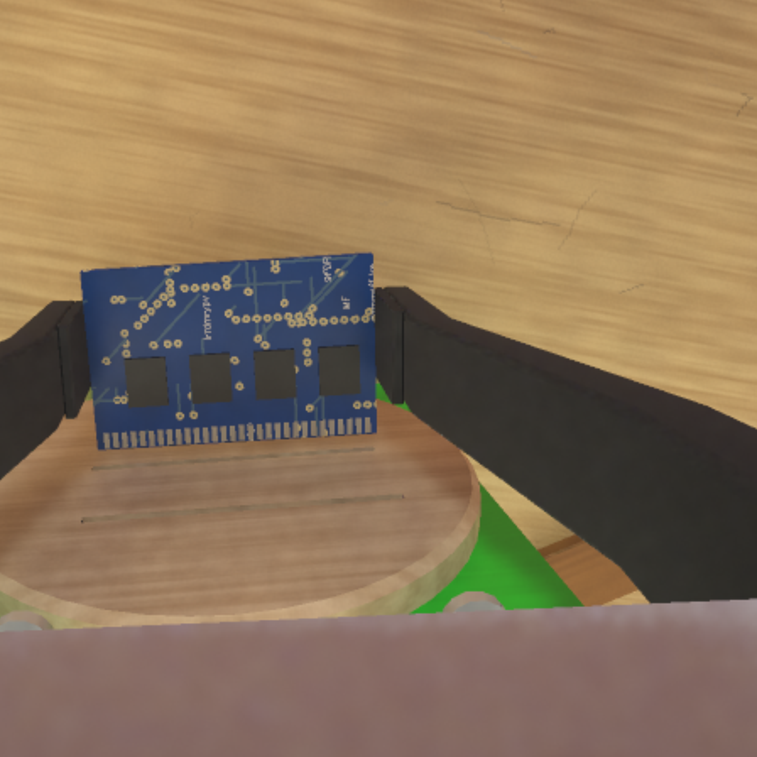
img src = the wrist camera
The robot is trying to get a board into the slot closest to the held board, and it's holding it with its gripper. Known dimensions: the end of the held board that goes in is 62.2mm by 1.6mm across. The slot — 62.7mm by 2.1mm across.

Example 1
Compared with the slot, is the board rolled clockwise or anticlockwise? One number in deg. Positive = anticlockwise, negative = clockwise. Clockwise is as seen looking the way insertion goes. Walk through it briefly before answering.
Across its leading end, its midline runs from (103, 448) to (371, 432)
Matched to the slot, that would run from (102, 452) to (369, 429)
So it's rolled about 4° clockwise
Answer: -4

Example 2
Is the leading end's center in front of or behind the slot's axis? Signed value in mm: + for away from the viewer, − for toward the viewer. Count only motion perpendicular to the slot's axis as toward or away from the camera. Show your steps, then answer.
Leading end at (237, 440), slot at (235, 458)
Gap along the axis ≈ 3.1 mm
Pushed straight in, it lands at (237, 453)
Its miss has a component of 4.7 px away from the viewer
Scale that way ≈ 1.93 px/mm
Offset = 4.7 / 1.93 = 2.4 mm
Answer: 2.4

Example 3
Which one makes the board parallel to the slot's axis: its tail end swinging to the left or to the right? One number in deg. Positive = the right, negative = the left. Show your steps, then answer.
Leading end at (237, 440)
30 mm back along its center line: (229, 310)
If it were straight, that would be at (231, 310)
The difference has a component of 2.6 px to the left
At about 4.64 px/mm, that's 2.6 / 4.64 = 0.6 mm
Its tail end leans asin(0.6 / 30) = 1° that way, so its leading end points to the right
Answer: 1

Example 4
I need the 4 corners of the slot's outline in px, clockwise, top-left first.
(95, 466), (370, 446), (372, 450), (94, 470)

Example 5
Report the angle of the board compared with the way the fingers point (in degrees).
90 degrees

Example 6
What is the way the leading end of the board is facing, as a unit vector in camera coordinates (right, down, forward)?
[0.06, 0.98, 0.21]

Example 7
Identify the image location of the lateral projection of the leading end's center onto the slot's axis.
(234, 445)
